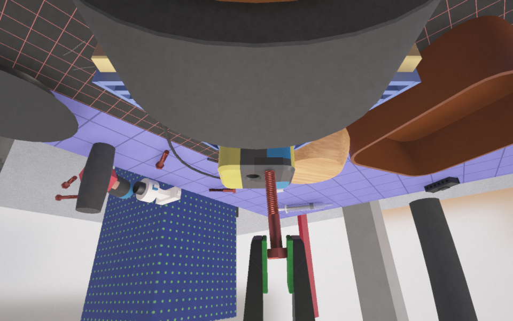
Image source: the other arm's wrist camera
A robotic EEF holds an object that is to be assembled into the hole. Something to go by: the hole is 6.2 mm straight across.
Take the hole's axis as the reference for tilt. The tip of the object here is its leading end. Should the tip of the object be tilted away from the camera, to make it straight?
Yes
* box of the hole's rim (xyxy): [246, 175, 259, 180]
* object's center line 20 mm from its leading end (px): [273, 217]
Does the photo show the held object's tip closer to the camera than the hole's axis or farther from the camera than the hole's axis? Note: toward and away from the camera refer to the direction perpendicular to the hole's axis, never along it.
closer
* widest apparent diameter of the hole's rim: 13 px
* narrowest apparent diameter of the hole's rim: 5 px
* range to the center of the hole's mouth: 12.2 cm
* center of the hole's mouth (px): [252, 177]
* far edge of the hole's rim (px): [253, 180]
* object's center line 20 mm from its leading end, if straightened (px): [270, 216]
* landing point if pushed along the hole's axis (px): [269, 171]
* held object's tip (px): [269, 171]
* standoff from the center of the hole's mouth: 0.4 mm
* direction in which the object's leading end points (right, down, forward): [-0.07, -0.93, 0.36]
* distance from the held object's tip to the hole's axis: 10.7 mm
